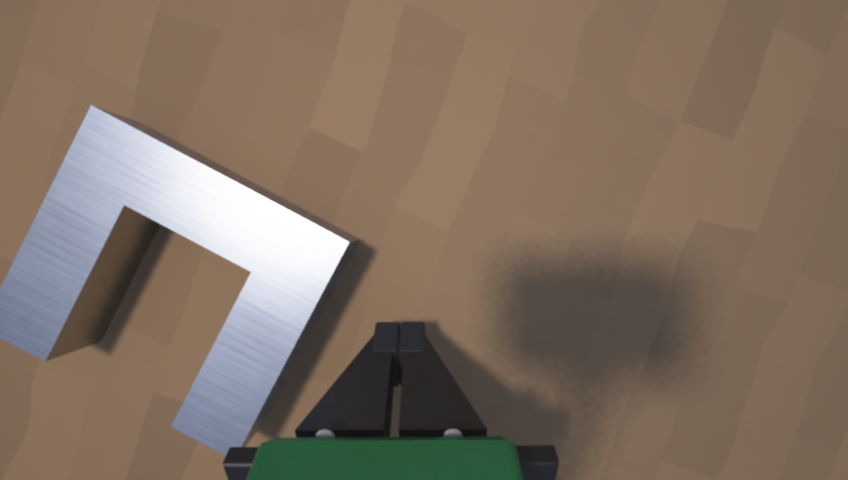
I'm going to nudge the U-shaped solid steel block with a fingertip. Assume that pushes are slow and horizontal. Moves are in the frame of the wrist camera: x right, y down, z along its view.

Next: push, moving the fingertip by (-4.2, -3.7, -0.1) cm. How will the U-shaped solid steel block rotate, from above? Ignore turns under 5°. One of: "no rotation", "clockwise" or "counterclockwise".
counterclockwise
